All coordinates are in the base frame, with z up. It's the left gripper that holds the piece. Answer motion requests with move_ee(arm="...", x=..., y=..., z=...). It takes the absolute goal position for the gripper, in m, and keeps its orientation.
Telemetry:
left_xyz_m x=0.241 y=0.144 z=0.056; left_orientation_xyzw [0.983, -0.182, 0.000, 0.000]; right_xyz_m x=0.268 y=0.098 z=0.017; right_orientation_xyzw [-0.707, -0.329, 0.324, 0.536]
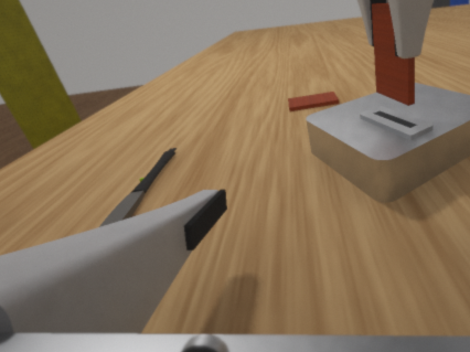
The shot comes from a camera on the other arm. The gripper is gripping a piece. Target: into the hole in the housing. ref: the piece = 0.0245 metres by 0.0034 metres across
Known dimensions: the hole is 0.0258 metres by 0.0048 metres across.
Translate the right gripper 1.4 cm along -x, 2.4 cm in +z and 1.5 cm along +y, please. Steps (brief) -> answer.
Now at x=0.268 y=0.098 z=0.017
Move by x=-0.014 y=0.015 z=0.024
x: 0.268 - 0.014 = 0.254
y: 0.098 + 0.015 = 0.113
z: 0.017 + 0.024 = 0.041
Final answer: move_ee(arm="right", x=0.254, y=0.113, z=0.041)
